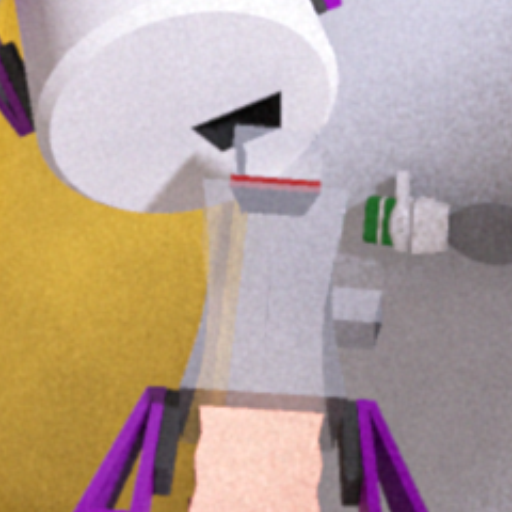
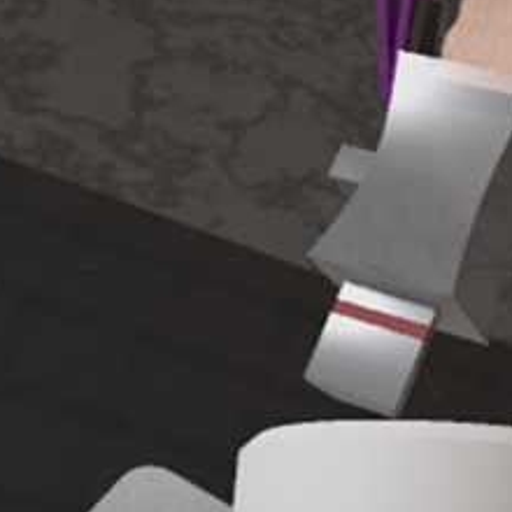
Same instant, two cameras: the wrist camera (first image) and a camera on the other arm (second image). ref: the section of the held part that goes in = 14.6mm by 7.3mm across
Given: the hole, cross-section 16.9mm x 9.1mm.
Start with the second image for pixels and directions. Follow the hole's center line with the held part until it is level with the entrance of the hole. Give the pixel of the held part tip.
(353, 450)
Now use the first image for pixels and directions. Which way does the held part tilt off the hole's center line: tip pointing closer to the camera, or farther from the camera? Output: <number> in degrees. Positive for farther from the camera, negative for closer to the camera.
-1
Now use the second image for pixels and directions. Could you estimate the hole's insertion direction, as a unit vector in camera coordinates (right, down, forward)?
[-0.04, 0.96, -0.29]
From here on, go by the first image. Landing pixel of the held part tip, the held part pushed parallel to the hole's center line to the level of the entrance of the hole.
(267, 112)
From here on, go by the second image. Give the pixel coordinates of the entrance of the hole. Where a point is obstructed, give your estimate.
(387, 453)
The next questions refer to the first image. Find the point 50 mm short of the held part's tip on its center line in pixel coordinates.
(259, 426)
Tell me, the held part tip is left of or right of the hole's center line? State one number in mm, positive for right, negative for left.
4.6
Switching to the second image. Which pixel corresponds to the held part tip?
(357, 401)
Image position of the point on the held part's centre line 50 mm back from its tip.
(487, 96)
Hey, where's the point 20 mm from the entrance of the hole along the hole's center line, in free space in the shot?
(396, 312)
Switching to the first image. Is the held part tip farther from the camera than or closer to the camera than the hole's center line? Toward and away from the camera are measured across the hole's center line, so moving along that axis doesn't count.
Closer
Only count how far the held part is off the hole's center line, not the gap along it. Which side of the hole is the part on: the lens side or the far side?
the lens side
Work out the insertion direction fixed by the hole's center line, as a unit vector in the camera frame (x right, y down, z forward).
[-0.29, -0.70, 0.66]
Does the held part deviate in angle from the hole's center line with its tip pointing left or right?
Right
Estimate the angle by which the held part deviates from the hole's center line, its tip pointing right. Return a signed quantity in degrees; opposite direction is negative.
19
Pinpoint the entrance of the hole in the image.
(243, 124)
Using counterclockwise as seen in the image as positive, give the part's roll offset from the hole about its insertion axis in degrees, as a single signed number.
-20
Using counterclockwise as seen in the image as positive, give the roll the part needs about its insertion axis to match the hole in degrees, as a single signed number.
20
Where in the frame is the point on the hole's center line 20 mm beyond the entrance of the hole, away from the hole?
(273, 212)
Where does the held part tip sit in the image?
(277, 140)
